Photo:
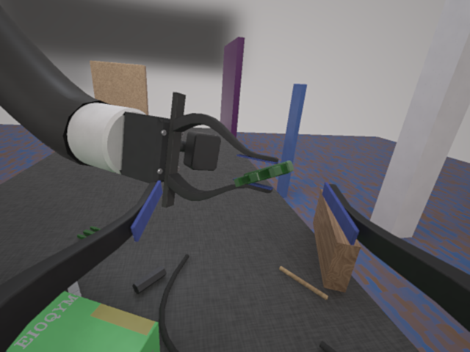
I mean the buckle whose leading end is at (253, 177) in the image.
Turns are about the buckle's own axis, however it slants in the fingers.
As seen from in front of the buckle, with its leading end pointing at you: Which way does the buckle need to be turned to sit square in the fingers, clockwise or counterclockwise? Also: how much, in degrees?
Clockwise, 28°
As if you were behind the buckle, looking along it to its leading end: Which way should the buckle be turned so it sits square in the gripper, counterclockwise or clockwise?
Counterclockwise
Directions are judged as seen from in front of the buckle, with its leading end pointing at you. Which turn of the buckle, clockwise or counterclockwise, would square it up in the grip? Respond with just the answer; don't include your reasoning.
Clockwise
